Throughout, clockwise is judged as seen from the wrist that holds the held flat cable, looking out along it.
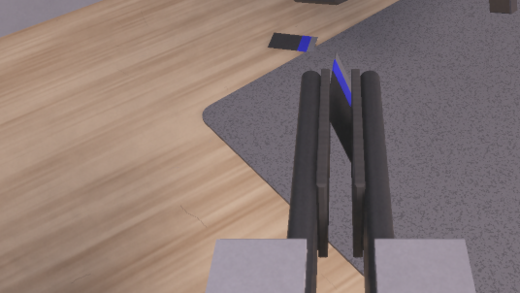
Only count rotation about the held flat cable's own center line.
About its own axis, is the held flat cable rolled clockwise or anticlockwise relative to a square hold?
anticlockwise

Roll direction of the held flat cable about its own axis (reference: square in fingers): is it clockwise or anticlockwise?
anticlockwise
